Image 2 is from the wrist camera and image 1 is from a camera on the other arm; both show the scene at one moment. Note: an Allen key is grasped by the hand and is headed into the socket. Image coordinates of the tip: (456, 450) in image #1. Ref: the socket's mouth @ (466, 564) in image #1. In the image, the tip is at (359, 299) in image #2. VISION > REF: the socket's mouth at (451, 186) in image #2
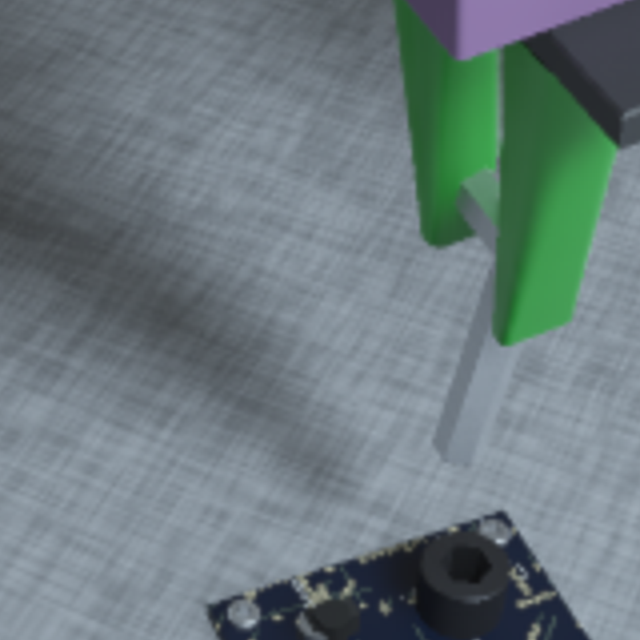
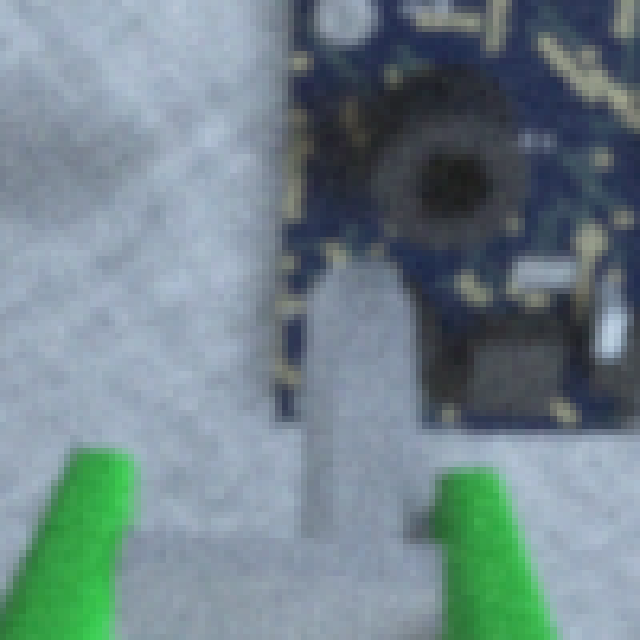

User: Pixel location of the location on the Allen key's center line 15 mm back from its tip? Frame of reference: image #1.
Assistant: (477, 390)

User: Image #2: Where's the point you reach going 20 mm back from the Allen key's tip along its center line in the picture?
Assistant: (361, 409)

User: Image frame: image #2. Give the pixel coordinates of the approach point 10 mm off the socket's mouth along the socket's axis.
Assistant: (456, 239)

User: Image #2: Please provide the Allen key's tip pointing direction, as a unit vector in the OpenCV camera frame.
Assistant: [0.02, -0.24, 0.97]

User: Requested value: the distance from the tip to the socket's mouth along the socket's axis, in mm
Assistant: 21

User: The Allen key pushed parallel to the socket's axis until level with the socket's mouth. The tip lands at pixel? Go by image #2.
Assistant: (358, 179)

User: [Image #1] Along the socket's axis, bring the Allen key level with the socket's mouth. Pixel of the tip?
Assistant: (444, 525)

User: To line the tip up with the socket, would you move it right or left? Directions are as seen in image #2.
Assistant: Right

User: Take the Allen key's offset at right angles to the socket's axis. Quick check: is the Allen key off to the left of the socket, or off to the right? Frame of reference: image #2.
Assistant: It's off to the left.

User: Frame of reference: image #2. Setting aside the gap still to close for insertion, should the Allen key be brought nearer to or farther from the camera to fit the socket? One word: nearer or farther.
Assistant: farther

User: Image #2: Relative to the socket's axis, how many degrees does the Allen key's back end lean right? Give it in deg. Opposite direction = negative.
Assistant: 1

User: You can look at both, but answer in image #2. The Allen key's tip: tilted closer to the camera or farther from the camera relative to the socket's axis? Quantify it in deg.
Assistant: 9° farther

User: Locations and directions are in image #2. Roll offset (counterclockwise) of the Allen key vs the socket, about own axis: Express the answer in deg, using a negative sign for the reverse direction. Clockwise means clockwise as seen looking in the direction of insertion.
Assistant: 0

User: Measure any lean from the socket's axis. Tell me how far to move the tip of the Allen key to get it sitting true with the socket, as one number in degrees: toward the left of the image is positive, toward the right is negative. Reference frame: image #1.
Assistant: -7°

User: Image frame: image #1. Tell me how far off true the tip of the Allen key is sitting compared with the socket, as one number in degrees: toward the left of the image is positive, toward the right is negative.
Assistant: 7°
